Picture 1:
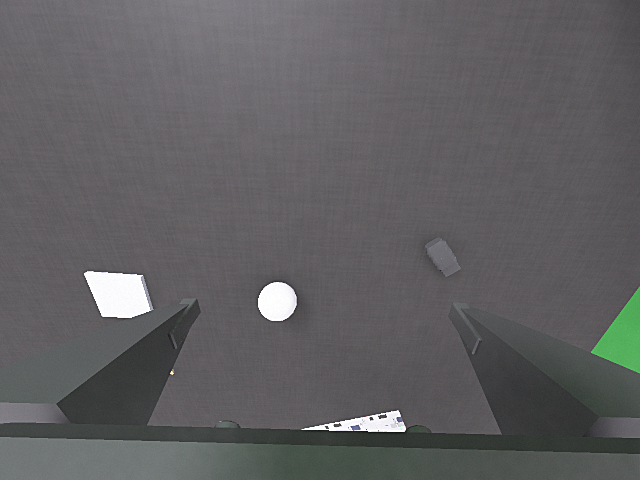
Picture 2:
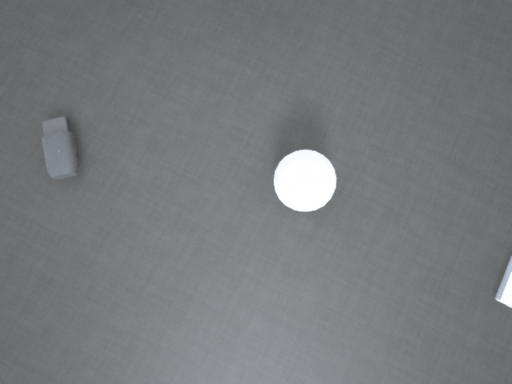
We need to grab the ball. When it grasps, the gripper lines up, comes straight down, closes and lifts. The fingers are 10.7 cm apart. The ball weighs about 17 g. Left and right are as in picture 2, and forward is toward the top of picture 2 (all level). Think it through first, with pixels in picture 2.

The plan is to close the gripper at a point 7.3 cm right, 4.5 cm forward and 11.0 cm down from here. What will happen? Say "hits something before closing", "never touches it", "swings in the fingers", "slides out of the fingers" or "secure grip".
Open fingertips: [216, 173] and [375, 244]
Their height above the table: 1.9 cm
Way in: clear.
The fingers overlap it by 1.0 cm from their tips.
They meet a corner or a slope.
That's too steep for friction to hold.
Answer: slides out of the fingers
